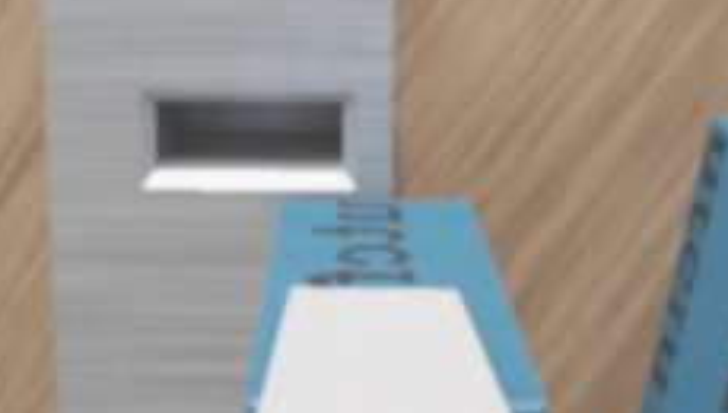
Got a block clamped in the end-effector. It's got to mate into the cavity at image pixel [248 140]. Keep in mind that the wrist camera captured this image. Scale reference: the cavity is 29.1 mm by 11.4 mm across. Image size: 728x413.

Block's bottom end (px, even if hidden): [374, 233]
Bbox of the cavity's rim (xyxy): [153, 103, 343, 177]
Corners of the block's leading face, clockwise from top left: [285, 202], [463, 203], [462, 264], [285, 262]
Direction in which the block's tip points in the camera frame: [0.02, -0.09, 1.00]
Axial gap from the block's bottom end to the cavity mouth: 2 mm
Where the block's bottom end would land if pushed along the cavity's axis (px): [373, 228]
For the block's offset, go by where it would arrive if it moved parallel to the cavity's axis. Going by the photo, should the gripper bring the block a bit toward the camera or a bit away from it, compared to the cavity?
A bit toward the camera, 12 mm.
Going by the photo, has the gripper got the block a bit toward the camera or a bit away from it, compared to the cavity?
A bit away from the camera, 12 mm.
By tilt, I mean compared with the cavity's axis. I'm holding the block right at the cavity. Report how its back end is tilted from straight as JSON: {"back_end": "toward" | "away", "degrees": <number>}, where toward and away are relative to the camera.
{"back_end": "toward", "degrees": 5}
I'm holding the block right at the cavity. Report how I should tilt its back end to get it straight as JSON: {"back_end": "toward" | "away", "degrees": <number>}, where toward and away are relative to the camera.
{"back_end": "away", "degrees": 5}
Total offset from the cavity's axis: 24 mm
